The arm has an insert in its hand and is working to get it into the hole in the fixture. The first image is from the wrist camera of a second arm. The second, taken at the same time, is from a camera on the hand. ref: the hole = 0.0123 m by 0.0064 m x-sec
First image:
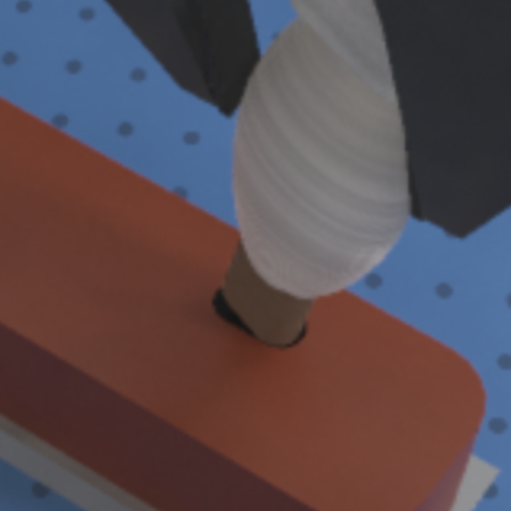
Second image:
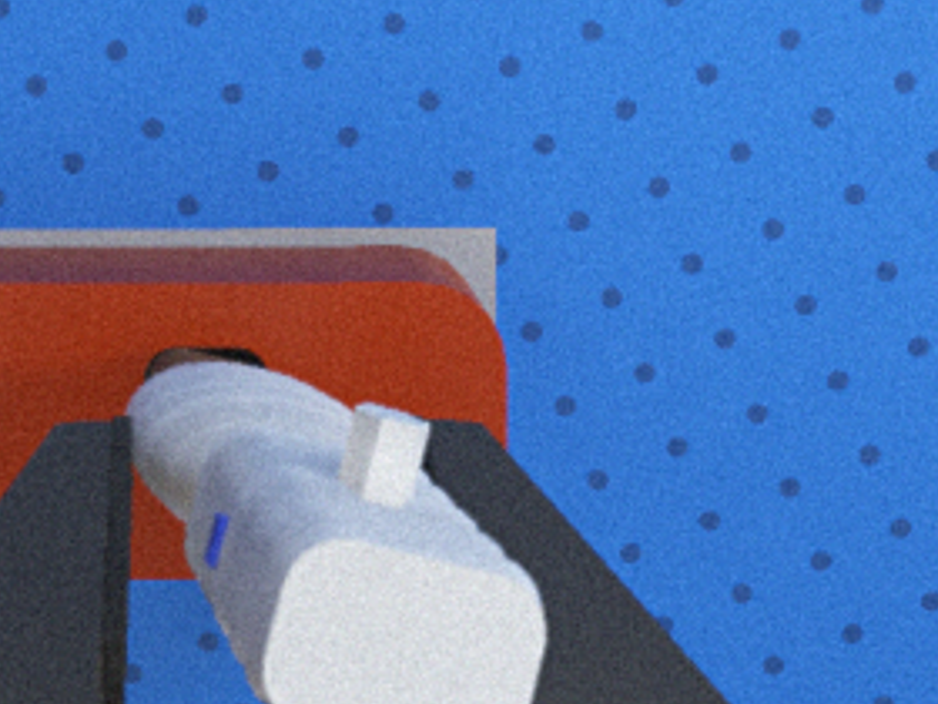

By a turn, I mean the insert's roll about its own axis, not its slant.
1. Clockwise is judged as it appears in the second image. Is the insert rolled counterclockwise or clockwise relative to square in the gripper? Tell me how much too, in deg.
clockwise, 15.7°
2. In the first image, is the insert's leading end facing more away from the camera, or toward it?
away
